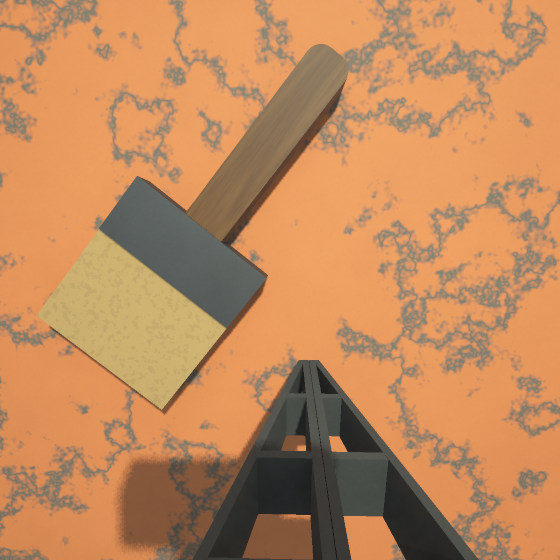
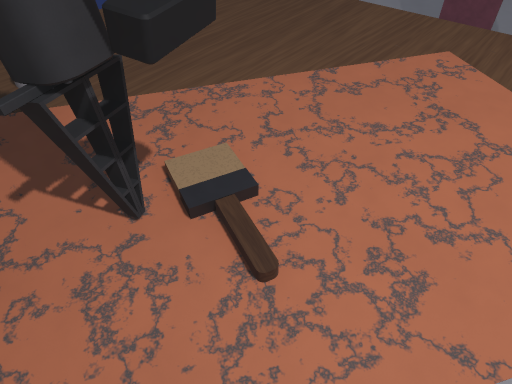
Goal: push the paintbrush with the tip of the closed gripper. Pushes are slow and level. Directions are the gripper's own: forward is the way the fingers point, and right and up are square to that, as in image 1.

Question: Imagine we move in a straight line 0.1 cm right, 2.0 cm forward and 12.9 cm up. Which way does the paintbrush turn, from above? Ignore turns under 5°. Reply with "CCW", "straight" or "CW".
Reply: CCW

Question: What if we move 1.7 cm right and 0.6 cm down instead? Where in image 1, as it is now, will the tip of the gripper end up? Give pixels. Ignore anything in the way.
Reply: [346, 385]

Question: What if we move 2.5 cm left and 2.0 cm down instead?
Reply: [250, 413]

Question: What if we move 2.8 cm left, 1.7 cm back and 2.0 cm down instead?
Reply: [239, 438]
